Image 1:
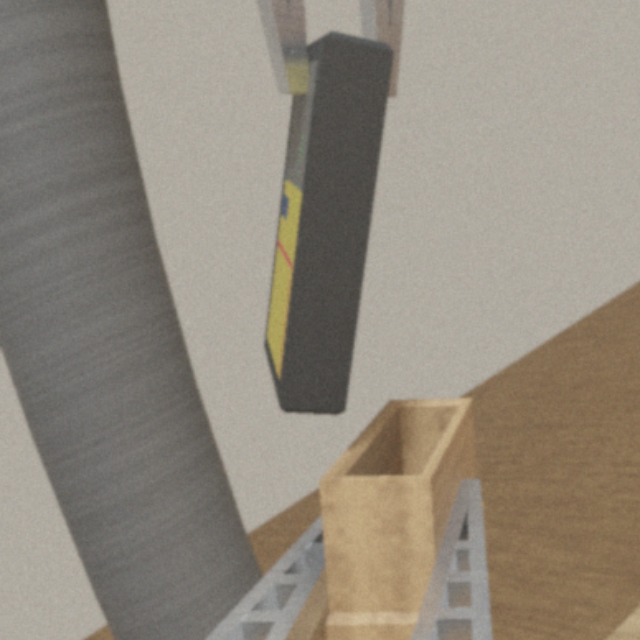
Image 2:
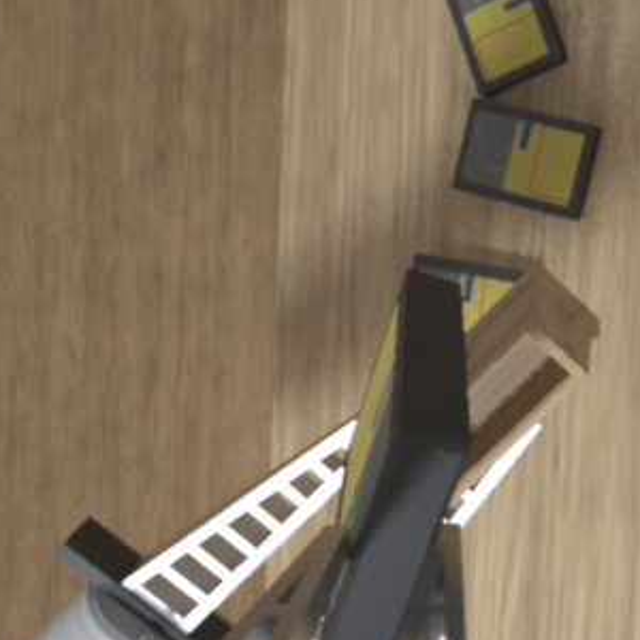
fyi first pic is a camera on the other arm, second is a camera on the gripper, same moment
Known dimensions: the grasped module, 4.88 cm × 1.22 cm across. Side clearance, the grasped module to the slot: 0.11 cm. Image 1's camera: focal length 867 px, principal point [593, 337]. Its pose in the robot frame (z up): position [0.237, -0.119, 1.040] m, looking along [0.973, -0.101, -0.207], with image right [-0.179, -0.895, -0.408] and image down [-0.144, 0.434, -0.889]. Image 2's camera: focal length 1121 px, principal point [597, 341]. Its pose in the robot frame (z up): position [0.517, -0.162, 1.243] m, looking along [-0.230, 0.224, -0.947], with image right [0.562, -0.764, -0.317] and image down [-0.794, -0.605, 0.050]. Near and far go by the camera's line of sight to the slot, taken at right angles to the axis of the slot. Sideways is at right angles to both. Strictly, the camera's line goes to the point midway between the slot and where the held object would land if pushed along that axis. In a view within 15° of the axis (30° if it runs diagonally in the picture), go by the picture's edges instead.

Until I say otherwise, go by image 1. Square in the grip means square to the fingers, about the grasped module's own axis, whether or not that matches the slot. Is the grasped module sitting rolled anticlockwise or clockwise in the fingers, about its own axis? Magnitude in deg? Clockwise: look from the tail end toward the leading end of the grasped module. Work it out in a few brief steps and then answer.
Across its leading end, its midline runs from [276, 379] to [323, 382]
Square in the fingers, that would run from [278, 381] to [320, 379]
So it's rolled about 23° clockwise
Answer: Clockwise, 23°

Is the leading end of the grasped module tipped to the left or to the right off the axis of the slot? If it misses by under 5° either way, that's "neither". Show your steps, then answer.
Leading end at [299, 380]
50 mm back along its center line: [328, 149]
If it were straight, that would be at [280, 145]
The difference has a component of 48.3 px to the right
At about 5.09 px/mm, that's 48.3 / 5.09 = 9.5 mm
Its tail end leans asin(9.5 / 50) = 11° that way, so its leading end points to the left
Answer: Left

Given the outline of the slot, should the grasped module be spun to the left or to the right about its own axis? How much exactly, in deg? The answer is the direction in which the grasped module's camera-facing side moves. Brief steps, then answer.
Across its leading end, its midline runs from [276, 379] to [323, 382]
Matched to the slot, that would run from [277, 376] to [322, 384]
So it's rolled about 24° to the right
Answer: Left, 24°

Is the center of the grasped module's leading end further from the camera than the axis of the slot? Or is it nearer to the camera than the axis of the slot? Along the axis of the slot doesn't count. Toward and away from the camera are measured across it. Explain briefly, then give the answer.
Image 1: leading end at [299, 380], slot at [407, 433]
Image 2: leading end at [401, 369], slot at [474, 426]
Let g be the gap along the axis, d the offset away from image 1's camera, and s the offset to the right in image 1
s ≈ -21.5 mm
In image 1 it looks 13.2 mm out along the axis: 0.96 g + 0.29 d + 0.02 s = 13.2
In image 2 it looks -7.5 mm out along the axis: 0.4 g - 0.9 d + 0.17 s = -7.5
Solving: g = 11.4 mm, d = 9.3 mm
Answer: Further
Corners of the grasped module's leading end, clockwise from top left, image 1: [268, 352], [311, 355], [337, 415], [285, 412]
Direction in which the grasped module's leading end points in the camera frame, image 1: [-0.18, 0.97, 0.18]
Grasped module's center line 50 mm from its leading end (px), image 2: [395, 493]
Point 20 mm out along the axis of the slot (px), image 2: [464, 461]
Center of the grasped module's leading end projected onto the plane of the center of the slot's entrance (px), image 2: [410, 353]
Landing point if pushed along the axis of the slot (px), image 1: [304, 430]

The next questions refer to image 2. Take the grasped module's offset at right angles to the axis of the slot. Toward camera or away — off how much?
11.4 mm toward the camera.

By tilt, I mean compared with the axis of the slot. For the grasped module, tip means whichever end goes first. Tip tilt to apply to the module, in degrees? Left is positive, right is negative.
-11°

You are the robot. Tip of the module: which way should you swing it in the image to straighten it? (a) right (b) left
a
